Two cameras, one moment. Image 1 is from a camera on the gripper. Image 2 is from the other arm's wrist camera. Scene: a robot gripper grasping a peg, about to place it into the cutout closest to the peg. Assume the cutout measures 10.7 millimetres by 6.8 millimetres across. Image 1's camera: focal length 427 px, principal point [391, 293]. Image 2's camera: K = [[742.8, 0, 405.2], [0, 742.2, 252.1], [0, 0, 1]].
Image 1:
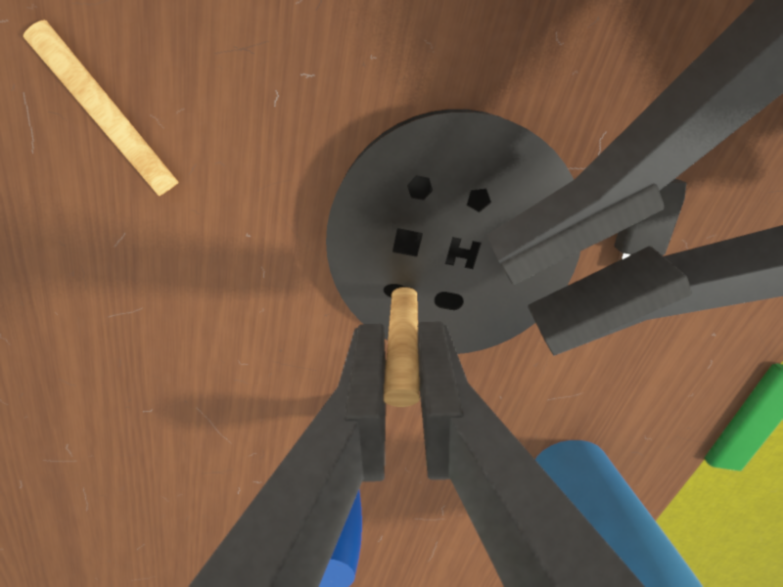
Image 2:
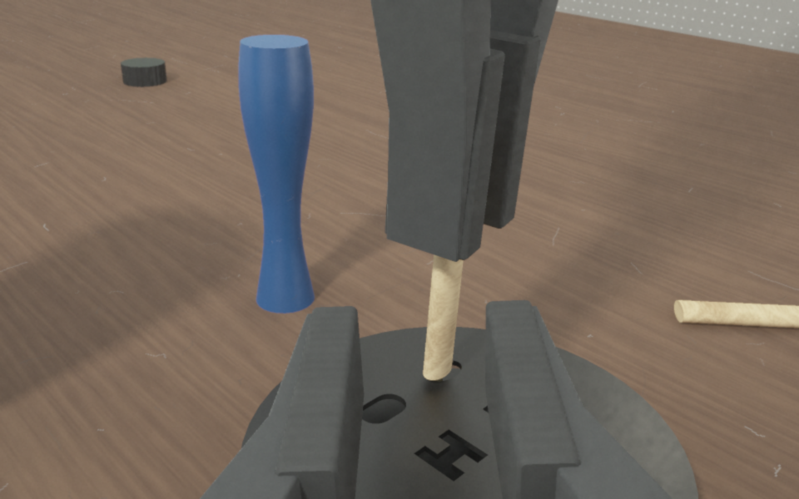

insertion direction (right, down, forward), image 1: [0.01, -0.46, 0.89]

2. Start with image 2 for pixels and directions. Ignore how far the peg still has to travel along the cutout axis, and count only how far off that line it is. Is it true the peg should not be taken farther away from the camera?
No

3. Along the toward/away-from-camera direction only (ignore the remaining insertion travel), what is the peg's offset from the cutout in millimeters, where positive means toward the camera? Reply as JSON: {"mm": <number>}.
{"mm": 2.8}
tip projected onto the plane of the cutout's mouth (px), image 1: [404, 292]

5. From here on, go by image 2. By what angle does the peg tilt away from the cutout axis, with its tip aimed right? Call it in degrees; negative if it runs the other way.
-1

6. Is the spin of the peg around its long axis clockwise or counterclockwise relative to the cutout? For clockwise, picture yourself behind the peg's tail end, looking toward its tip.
counterclockwise

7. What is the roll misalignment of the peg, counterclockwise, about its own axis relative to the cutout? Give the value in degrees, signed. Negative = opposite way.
14
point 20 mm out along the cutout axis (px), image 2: [449, 302]
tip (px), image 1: [404, 294]
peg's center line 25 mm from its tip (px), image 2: [446, 281]
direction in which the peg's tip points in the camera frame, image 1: [0.04, -0.45, 0.89]
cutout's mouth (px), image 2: [444, 370]

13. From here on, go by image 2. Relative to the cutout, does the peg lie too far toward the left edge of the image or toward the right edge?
It lies too far toward the left edge.
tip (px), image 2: [437, 369]

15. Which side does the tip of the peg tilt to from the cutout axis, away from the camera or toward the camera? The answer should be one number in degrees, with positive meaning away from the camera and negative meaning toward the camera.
-1
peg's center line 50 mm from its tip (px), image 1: [402, 370]
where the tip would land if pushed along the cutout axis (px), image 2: [437, 376]
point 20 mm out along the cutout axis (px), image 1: [396, 316]
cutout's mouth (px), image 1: [396, 291]
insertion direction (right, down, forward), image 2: [-0.04, 0.89, 0.45]
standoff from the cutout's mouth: 2.1 mm
